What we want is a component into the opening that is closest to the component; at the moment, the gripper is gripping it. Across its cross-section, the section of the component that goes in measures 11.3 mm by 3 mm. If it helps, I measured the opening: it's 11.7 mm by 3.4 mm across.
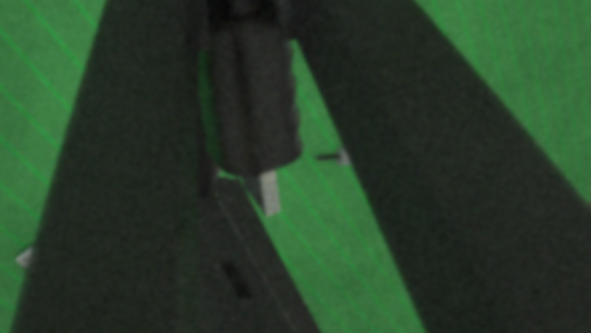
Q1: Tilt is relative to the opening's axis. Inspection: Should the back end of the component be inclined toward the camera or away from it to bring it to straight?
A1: The back end should be inclined 5° away from the camera.

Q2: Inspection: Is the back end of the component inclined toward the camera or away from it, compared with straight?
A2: The back end is inclined 5° toward the camera.

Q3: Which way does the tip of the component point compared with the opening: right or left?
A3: Right

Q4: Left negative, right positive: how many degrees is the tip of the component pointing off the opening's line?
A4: 19°

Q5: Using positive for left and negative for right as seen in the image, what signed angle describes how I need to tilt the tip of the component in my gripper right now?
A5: 19°
